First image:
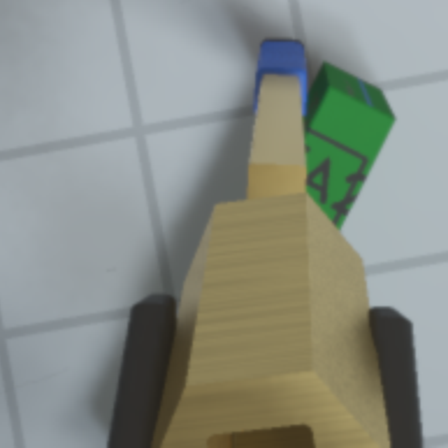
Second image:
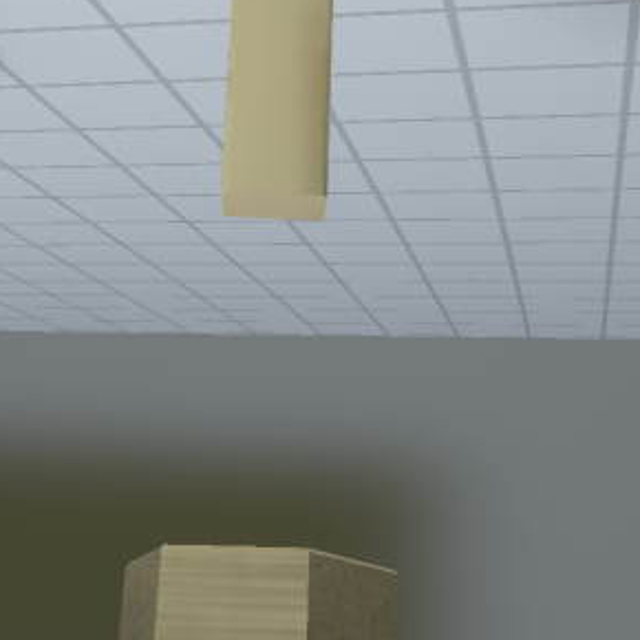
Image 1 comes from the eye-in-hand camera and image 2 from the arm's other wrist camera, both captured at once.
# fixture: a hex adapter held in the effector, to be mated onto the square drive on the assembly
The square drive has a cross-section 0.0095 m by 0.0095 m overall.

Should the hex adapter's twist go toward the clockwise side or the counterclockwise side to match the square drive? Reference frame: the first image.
clockwise

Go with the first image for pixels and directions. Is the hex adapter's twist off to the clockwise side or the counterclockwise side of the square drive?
counterclockwise

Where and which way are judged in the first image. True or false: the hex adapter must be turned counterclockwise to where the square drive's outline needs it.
False

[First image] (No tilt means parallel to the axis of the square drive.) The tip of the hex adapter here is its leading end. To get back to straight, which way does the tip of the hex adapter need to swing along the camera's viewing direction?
Away from the camera
